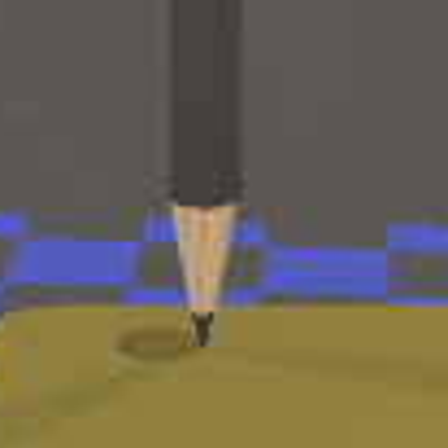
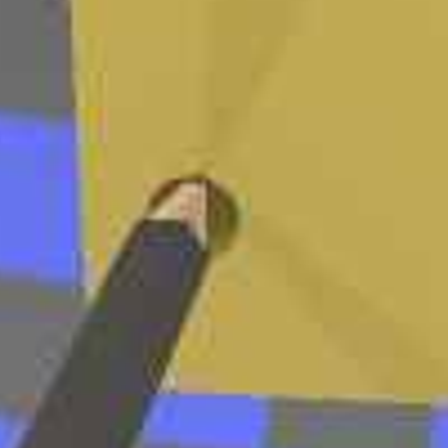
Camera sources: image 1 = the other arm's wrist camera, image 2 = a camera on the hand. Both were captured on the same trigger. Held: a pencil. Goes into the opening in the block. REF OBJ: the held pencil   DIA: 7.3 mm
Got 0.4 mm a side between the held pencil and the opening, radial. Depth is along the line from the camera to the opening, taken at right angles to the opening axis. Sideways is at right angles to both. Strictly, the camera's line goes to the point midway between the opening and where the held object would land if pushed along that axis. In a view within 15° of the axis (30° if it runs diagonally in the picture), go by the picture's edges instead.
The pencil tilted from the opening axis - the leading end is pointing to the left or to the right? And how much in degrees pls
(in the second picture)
1° left
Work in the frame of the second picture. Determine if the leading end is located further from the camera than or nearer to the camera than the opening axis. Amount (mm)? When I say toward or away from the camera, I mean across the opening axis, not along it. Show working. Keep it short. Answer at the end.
The second picture: leading end at (201, 176), opening at (193, 219)
The first picture: leading end at (202, 345), opening at (158, 343)
Let g be the gap along the axis, d the offset away from the second picture's camera, and s the offset to the right in the second picture
s ≈ -1.0 mm
In the second picture it looks -3.5 mm out along the axis: 0.47 g + 0.88 d + 0.01 s = -3.5
In the first picture it looks -0.1 mm out along the axis: 0.92 g + 0.15 d - 0.36 s = -0.1
Solving: g = 0.2 mm, d = -4.1 mm
=> 4.1 mm nearer
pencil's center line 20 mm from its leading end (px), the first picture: (203, 138)
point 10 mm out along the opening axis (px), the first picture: (159, 242)
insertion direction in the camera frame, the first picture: [0.03, 0.92, 0.39]
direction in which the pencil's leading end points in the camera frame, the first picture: [0.05, 0.92, 0.40]
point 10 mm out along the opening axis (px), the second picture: (167, 272)
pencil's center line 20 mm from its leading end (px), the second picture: (148, 289)
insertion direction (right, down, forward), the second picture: [0.02, -0.36, 0.93]
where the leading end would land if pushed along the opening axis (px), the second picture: (201, 175)
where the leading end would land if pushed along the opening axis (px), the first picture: (202, 347)
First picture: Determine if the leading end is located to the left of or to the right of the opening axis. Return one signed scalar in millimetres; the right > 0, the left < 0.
4.1
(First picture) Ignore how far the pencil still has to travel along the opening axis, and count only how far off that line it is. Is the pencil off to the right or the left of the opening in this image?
The right
